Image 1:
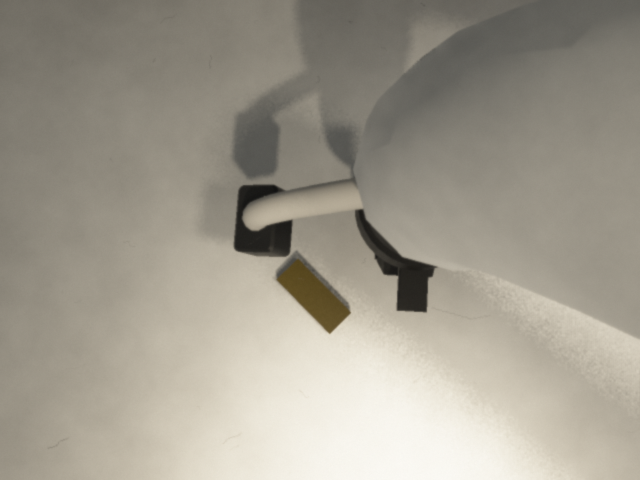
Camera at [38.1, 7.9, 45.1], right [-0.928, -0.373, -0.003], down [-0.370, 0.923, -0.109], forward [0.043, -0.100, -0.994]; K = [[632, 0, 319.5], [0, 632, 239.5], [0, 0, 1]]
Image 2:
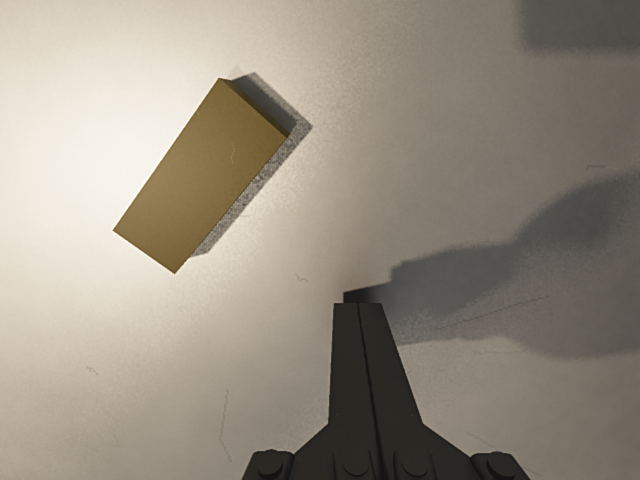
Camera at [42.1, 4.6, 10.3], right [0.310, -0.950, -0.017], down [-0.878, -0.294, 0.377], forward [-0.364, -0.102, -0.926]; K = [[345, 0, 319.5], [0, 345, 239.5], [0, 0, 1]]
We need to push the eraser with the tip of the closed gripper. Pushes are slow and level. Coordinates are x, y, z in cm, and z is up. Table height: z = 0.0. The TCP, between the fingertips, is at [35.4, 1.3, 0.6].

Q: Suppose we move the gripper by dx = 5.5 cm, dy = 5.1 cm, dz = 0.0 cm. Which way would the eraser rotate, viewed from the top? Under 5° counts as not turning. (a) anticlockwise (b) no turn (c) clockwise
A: a

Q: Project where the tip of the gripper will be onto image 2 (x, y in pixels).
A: [247, 120]

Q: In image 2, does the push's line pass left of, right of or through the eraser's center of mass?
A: Right of it
